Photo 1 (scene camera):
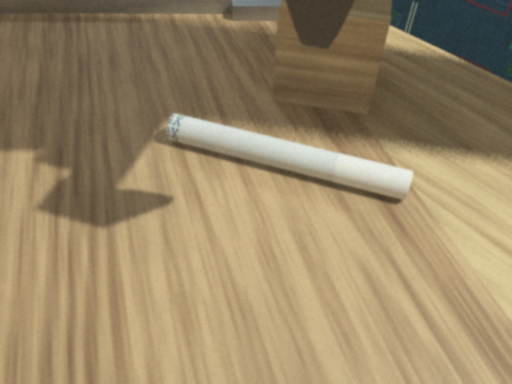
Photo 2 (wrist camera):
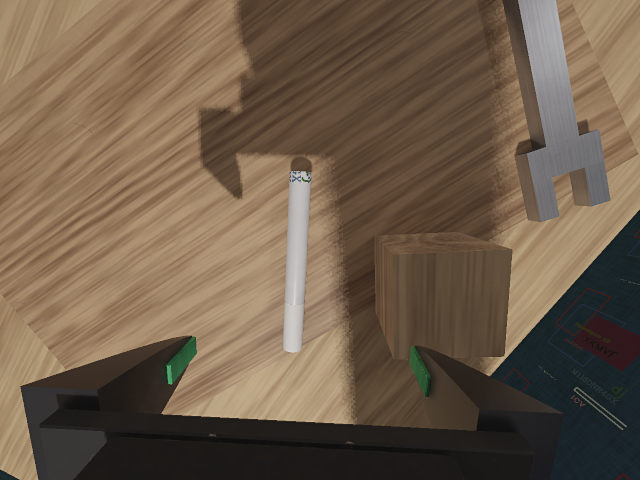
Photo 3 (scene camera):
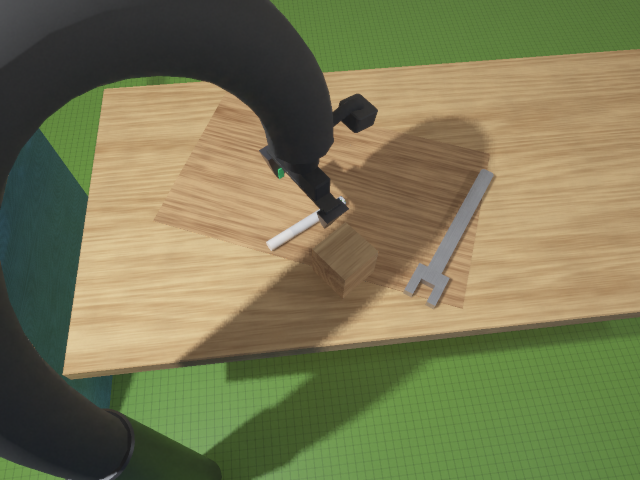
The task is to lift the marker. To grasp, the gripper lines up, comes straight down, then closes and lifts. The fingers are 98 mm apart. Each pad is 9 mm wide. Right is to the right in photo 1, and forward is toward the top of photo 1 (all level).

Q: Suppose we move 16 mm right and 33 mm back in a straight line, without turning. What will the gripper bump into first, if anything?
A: Nothing
